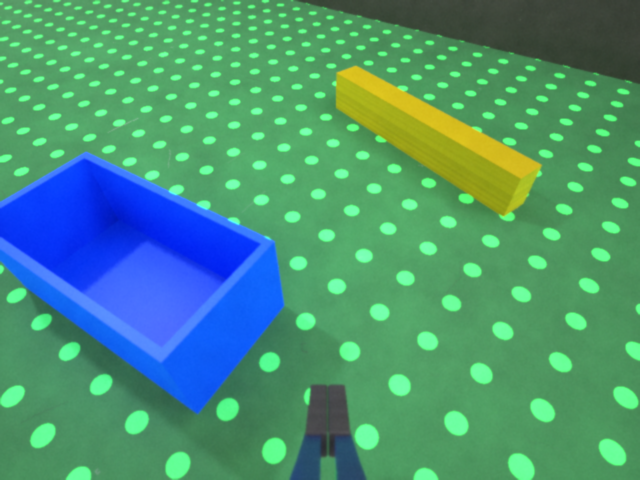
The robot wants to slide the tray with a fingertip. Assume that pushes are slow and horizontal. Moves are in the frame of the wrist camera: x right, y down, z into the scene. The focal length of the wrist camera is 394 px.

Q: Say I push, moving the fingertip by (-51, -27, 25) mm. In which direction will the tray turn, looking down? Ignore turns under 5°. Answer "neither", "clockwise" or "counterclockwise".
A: neither

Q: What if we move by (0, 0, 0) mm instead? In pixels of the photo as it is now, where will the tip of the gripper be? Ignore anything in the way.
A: (327, 394)

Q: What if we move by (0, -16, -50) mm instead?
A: (332, 411)

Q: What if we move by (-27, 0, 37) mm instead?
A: (265, 362)

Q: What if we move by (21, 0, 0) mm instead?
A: (387, 394)

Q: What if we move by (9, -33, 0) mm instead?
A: (352, 301)

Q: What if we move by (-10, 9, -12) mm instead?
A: (298, 437)

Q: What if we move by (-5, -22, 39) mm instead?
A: (314, 312)
